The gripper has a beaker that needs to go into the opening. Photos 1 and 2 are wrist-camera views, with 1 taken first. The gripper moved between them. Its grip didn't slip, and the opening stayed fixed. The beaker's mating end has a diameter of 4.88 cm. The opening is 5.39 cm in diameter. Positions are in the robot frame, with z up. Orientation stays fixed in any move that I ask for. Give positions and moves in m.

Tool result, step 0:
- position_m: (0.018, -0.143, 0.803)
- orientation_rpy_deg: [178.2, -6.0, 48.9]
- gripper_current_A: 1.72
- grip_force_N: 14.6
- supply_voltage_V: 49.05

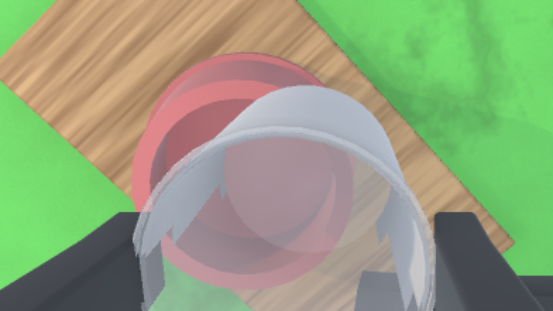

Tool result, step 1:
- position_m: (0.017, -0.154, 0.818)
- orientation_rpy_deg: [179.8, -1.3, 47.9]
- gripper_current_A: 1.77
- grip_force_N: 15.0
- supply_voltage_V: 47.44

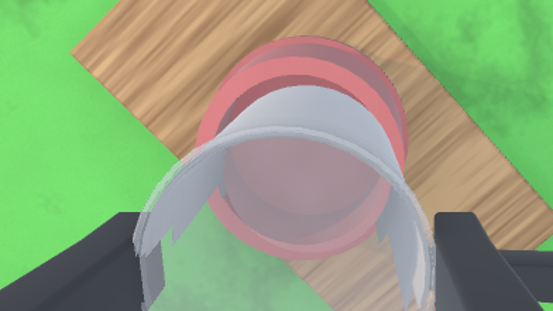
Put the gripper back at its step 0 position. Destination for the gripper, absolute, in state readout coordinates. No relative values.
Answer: (0.018, -0.143, 0.803)
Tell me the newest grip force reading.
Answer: 15.0 N
